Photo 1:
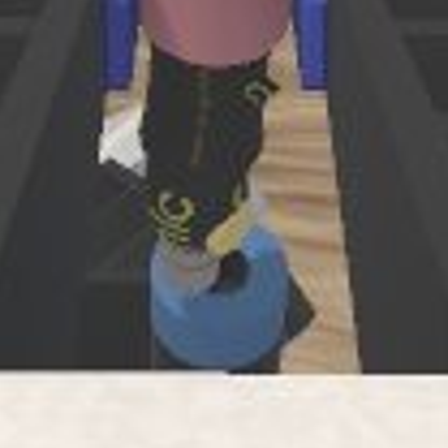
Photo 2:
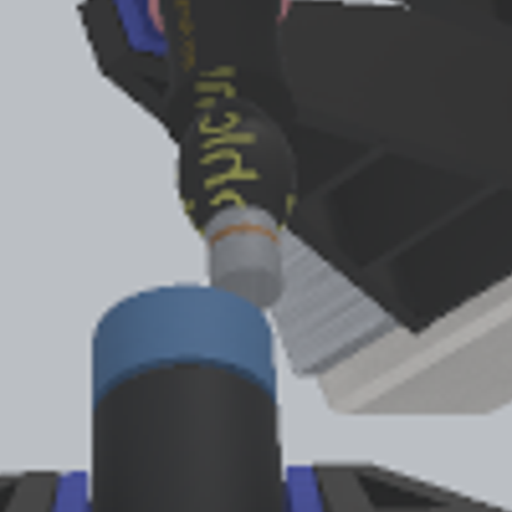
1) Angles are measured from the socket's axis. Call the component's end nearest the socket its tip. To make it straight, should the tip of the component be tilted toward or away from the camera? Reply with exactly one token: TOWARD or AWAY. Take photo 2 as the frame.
AWAY

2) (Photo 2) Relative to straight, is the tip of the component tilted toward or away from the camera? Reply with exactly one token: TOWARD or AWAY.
TOWARD

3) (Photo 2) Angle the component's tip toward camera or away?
away

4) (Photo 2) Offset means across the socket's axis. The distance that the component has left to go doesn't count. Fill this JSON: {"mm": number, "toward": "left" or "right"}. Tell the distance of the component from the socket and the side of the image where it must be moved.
{"mm": 5.1, "toward": "left"}

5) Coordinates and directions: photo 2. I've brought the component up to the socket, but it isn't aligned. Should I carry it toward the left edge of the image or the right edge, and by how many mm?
The left edge, 5.1 mm

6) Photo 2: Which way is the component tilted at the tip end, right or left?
Right

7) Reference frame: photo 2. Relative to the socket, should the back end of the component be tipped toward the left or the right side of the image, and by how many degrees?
Toward the right side, 2 degrees

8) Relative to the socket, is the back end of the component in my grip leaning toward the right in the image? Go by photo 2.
No
